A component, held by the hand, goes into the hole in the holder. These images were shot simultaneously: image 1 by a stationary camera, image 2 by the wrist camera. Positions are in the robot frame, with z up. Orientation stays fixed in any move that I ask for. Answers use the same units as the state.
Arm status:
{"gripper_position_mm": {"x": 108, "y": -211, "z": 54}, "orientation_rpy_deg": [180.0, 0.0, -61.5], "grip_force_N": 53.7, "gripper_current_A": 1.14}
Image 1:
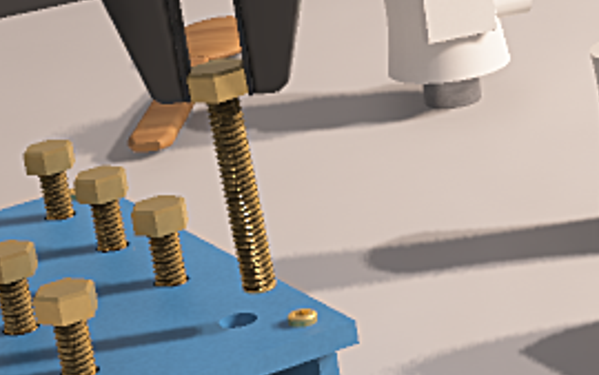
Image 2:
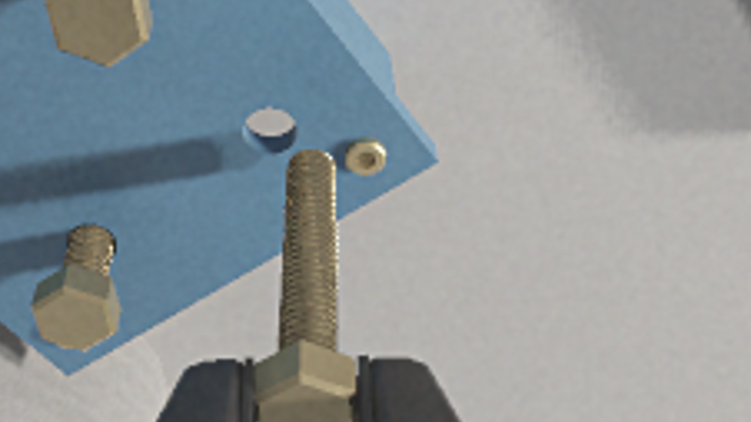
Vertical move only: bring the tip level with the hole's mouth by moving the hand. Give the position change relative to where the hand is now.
{"x": 0, "y": 0, "z": -5}
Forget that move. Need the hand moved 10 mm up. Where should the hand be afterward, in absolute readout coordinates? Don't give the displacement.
{"x": 108, "y": -211, "z": 64}
